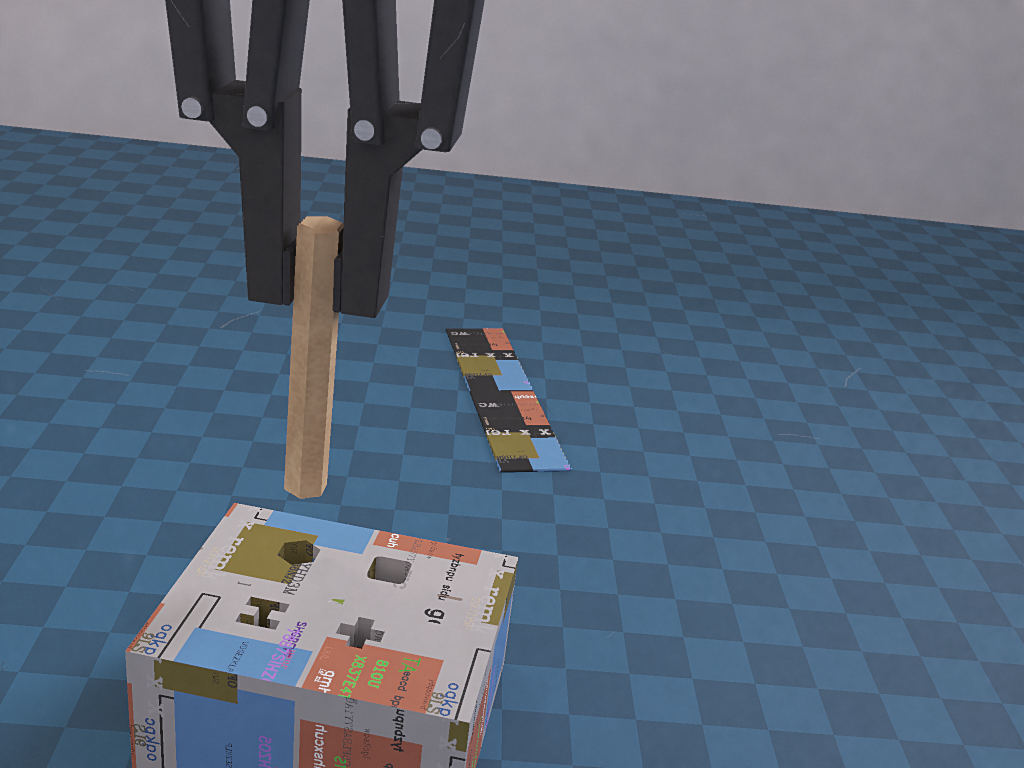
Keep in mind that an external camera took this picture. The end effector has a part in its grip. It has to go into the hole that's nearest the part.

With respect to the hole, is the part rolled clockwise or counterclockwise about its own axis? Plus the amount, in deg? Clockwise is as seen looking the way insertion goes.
Counterclockwise, 3°
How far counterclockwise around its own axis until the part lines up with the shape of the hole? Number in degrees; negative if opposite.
-3
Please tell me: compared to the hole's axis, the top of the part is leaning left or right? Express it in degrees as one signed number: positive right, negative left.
1
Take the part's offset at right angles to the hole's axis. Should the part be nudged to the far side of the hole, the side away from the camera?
Yes
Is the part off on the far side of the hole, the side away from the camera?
No
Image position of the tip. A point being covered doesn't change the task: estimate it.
x=305, y=488
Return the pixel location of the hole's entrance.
x=298, y=552
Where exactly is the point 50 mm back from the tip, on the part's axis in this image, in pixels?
x=315, y=320
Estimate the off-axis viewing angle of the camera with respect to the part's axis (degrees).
57°
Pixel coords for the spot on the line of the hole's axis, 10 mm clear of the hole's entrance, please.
x=299, y=522
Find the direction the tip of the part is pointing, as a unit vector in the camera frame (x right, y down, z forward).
[-0.13, 0.88, 0.46]
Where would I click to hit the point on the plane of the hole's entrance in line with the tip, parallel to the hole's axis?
x=303, y=557
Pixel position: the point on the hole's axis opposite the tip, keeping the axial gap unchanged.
x=300, y=483
